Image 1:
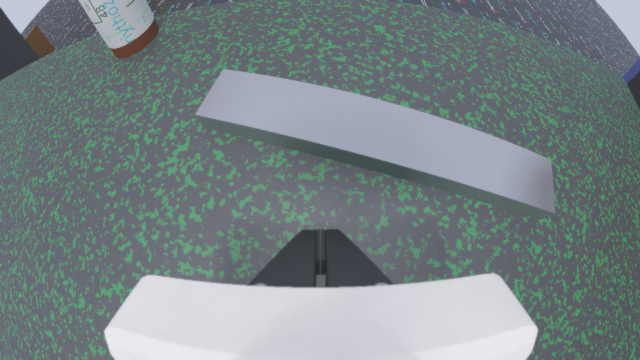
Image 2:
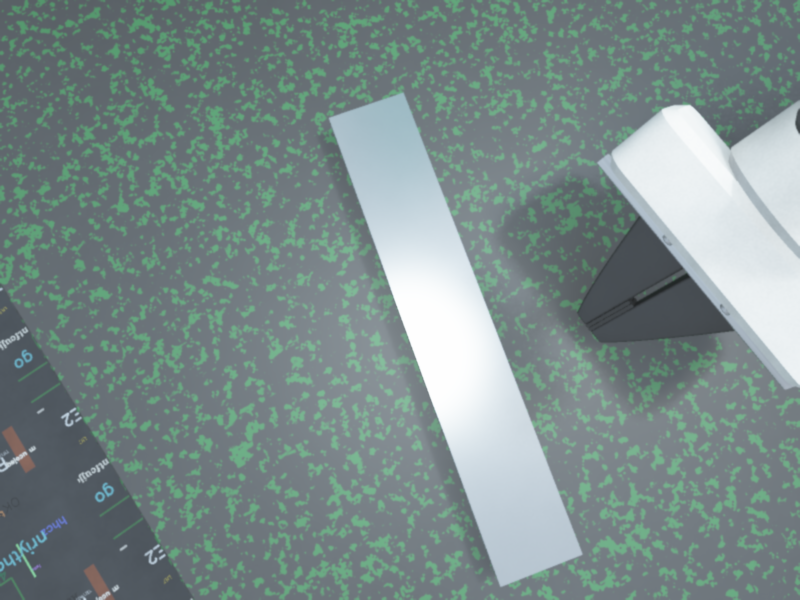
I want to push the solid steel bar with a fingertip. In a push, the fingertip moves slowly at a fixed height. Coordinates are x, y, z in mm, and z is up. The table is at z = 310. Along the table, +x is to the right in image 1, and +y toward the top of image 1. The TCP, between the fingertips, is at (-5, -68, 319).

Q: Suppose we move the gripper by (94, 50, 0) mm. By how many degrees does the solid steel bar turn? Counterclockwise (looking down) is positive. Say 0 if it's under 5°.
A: 14

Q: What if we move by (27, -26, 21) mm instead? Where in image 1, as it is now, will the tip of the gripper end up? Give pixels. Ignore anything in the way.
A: (386, 286)

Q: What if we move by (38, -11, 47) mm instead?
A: (434, 238)

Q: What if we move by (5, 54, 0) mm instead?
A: (329, 140)
